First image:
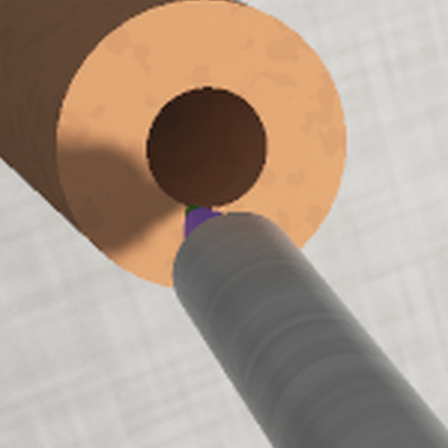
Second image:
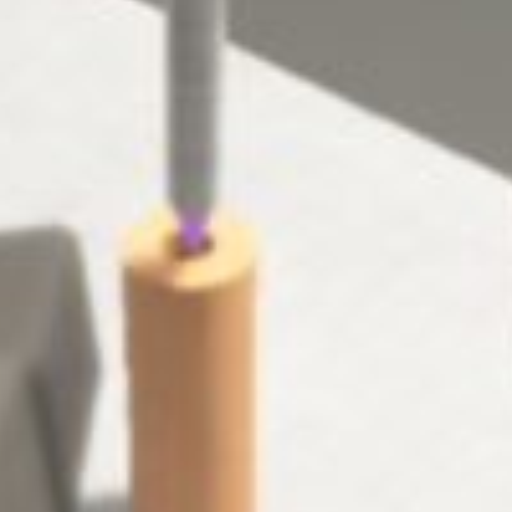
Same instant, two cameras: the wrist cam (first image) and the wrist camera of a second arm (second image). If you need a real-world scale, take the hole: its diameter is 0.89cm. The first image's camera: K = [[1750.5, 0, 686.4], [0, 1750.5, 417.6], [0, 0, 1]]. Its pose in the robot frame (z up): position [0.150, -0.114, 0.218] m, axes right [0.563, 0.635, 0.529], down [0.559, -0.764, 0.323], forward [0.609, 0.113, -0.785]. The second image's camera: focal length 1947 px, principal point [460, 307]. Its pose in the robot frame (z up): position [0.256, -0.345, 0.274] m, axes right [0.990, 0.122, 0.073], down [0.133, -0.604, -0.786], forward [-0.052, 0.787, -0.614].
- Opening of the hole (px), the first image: [207, 148]
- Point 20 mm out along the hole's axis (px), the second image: [187, 135]
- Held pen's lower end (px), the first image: [191, 210]

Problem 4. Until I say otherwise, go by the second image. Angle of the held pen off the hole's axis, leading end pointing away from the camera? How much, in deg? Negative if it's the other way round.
7.5

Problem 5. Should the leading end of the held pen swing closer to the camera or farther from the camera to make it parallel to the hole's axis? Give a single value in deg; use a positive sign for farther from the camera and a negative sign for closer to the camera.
-7.5

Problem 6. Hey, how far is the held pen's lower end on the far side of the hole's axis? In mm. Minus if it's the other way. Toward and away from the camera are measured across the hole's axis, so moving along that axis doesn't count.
-4.5

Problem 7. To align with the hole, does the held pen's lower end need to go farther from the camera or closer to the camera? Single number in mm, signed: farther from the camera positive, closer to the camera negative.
4.5
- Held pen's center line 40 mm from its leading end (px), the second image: [194, 48]
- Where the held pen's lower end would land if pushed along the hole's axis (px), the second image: [193, 261]
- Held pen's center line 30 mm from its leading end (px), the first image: [319, 386]
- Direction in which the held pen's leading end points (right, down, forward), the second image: [-0.10, 0.70, 0.71]
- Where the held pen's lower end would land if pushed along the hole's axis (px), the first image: [186, 206]
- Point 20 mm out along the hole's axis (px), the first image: [306, 212]
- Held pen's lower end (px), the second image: [193, 255]
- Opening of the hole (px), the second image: [188, 244]
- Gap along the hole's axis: 1.1 mm

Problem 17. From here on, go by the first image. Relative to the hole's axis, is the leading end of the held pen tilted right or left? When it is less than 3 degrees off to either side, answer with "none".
Right
